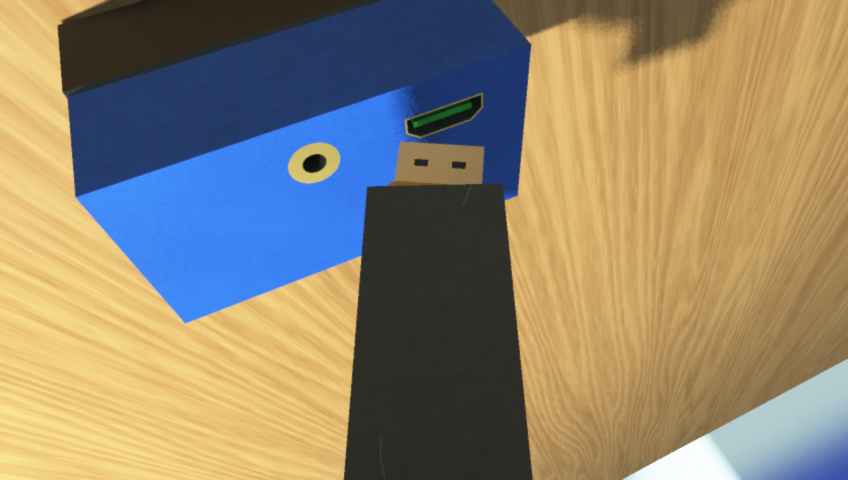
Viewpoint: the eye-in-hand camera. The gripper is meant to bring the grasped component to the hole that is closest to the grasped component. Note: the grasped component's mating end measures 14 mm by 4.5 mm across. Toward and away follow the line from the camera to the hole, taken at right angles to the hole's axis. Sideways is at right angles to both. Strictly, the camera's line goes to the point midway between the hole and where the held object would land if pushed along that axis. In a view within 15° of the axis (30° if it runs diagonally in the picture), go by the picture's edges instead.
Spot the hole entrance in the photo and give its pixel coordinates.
(444, 117)
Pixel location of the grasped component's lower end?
(442, 151)
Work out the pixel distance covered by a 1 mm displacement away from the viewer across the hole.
3.9
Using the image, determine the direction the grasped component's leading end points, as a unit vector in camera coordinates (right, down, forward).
[0.10, -0.88, 0.47]
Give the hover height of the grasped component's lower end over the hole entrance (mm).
8
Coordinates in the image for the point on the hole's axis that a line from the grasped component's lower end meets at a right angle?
(462, 144)
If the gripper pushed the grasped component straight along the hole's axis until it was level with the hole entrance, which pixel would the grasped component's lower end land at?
(424, 123)
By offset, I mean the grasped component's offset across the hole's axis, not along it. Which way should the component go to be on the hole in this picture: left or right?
right
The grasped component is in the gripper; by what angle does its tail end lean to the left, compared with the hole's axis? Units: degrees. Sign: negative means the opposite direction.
30
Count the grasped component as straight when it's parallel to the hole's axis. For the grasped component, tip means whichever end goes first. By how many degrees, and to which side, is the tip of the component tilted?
30° to the right
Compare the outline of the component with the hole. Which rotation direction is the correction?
Counterclockwise
